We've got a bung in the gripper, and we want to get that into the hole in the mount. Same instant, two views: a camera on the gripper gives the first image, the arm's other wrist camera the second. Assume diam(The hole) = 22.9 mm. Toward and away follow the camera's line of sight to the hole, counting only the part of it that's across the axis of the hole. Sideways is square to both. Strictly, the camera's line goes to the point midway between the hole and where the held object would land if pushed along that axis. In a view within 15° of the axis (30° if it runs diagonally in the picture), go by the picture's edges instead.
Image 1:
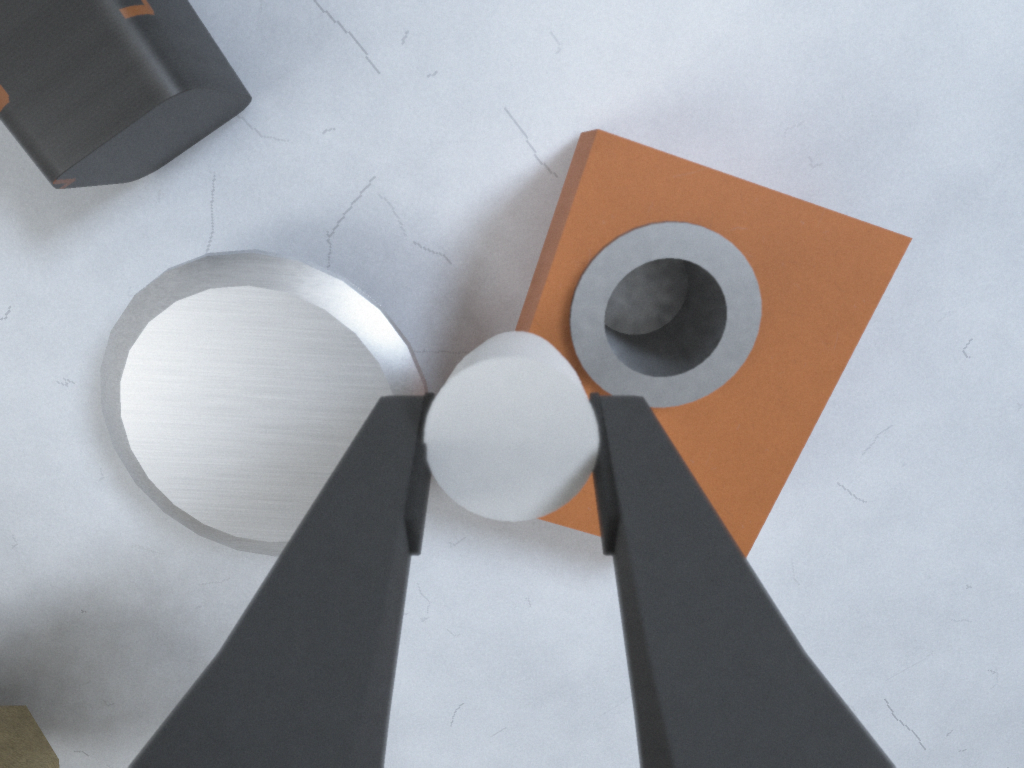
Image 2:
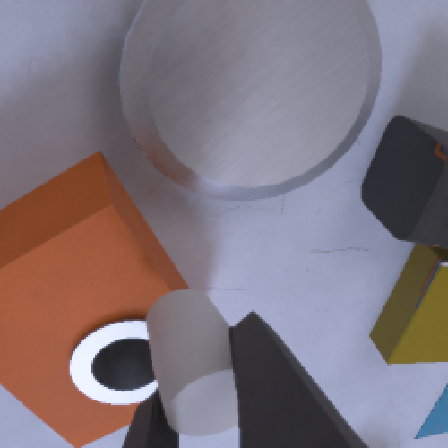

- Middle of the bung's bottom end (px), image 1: (516, 381)
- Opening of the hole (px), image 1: (665, 319)
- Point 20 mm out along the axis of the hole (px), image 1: (691, 350)
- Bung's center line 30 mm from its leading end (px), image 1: (511, 440)
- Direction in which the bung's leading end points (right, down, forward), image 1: [0.03, -0.27, 0.96]
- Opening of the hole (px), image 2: (128, 365)
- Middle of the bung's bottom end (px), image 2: (179, 315)
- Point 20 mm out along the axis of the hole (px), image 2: (139, 416)
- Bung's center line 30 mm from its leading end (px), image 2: (216, 403)
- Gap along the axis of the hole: 0.010 m
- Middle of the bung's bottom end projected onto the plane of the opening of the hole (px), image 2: (172, 293)
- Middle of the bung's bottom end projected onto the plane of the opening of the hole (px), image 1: (516, 364)

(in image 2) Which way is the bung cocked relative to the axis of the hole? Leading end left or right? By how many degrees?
Left, 3 degrees

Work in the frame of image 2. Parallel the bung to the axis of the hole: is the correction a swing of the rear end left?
Yes

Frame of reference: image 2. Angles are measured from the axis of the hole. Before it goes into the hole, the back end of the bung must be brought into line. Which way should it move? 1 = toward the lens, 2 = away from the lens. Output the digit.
1

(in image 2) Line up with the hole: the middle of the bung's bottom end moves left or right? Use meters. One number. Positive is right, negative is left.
-0.017

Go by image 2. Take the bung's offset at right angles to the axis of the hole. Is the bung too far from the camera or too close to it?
Too close to the camera, by 23 mm.

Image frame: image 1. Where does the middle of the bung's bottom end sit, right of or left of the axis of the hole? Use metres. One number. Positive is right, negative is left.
-0.029
